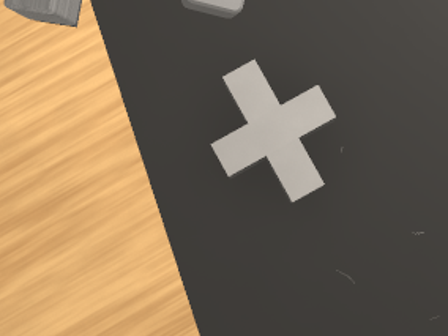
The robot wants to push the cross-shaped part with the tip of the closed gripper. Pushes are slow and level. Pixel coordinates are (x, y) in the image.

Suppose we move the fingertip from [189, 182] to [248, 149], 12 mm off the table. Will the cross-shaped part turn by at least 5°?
No.
